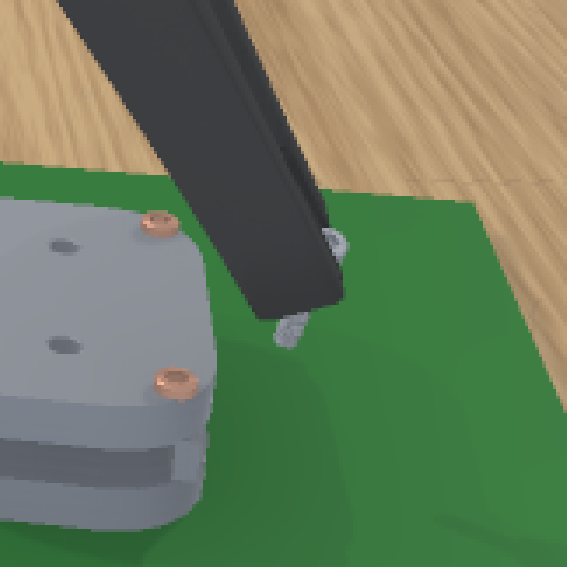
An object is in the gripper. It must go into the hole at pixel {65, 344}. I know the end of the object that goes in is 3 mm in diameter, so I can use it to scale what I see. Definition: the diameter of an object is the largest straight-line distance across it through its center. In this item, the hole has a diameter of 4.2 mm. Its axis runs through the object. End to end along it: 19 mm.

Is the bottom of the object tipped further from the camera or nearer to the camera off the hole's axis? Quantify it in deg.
further, 19°

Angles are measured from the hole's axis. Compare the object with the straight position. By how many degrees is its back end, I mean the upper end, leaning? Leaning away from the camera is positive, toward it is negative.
-19°

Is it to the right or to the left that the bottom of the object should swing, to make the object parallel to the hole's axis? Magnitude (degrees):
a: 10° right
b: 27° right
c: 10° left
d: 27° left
a

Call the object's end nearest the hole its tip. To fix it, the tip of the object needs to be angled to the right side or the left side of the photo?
It needs to be angled to the right side.
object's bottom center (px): [285, 339]
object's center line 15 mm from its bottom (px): [320, 260]
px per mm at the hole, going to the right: 8.1
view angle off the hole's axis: 60°
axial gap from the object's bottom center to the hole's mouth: 2 mm
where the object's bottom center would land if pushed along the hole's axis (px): [283, 354]
